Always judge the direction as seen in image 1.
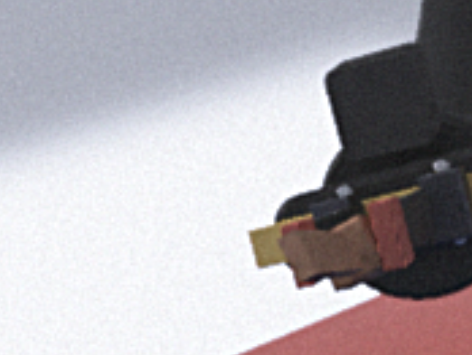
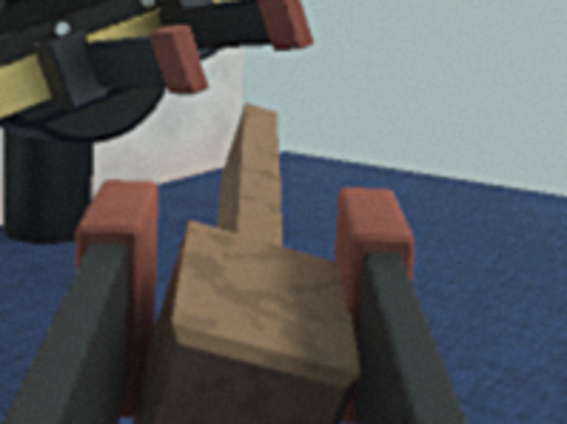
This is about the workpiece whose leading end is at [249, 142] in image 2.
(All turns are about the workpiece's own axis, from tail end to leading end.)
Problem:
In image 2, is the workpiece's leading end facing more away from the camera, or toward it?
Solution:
Away

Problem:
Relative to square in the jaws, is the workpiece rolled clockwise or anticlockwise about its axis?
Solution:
Anticlockwise

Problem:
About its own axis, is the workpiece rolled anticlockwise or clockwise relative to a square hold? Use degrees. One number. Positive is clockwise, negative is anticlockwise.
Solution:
-15
